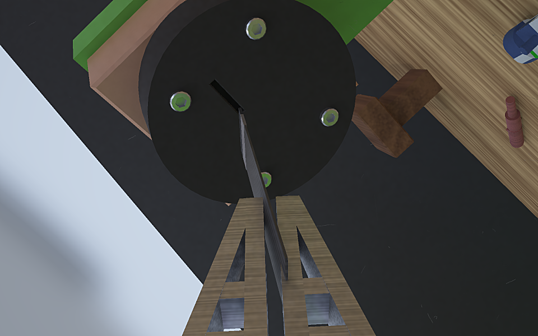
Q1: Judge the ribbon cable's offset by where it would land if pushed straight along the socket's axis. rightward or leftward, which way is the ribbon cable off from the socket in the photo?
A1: leftward

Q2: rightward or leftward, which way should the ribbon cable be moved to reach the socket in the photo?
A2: rightward

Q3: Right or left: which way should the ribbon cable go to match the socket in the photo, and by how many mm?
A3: Right, 1.3 mm

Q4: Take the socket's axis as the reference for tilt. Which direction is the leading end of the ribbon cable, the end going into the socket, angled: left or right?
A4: right

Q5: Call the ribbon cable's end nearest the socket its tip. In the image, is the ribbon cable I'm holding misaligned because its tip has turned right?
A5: Yes

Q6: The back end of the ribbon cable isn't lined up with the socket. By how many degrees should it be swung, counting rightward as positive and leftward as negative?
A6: +9.9°

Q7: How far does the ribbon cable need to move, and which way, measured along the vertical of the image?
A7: 2.4 mm toward the top

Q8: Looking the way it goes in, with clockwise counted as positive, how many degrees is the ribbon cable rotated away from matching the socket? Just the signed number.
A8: +37.5

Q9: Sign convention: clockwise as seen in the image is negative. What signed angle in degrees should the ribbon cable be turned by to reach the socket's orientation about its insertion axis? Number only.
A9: 37.5

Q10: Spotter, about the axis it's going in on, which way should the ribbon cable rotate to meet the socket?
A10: Counterclockwise
